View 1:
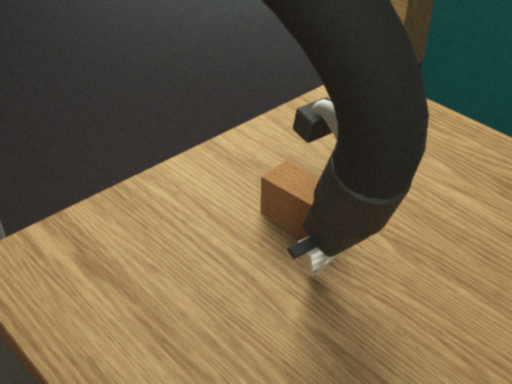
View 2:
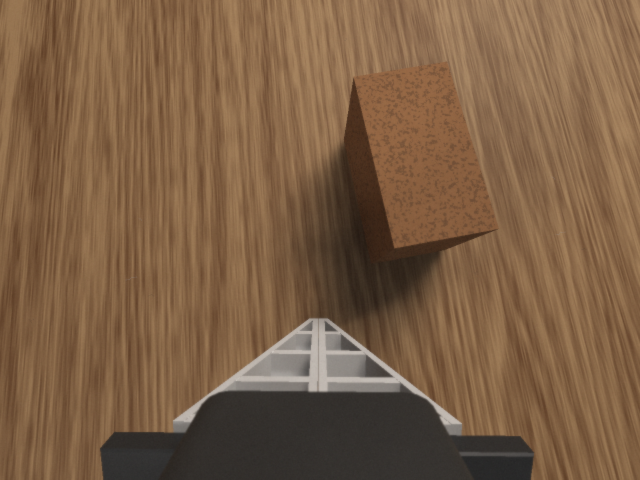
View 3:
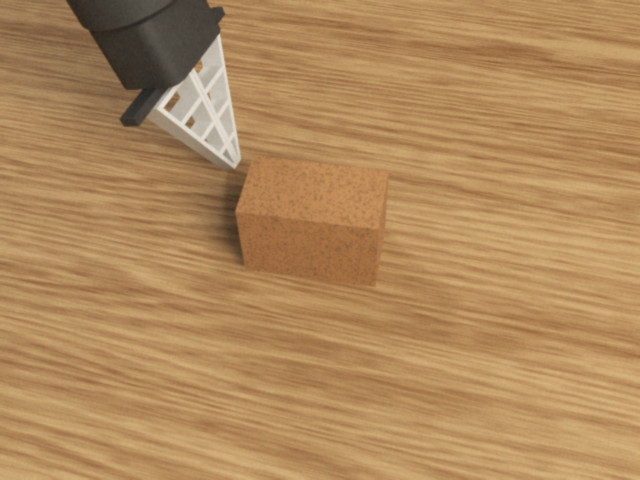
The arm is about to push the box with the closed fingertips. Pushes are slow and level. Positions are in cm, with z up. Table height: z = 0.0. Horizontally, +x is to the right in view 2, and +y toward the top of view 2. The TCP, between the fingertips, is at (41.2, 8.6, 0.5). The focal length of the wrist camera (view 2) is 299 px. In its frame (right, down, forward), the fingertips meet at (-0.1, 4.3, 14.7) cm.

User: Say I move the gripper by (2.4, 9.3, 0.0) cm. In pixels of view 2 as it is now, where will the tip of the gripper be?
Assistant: (362, 154)

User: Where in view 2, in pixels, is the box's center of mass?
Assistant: (404, 174)

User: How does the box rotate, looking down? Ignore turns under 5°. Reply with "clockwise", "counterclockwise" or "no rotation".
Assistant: clockwise

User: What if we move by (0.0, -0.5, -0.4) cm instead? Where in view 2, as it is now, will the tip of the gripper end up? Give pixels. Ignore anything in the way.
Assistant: (318, 337)

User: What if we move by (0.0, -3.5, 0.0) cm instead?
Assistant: (318, 404)
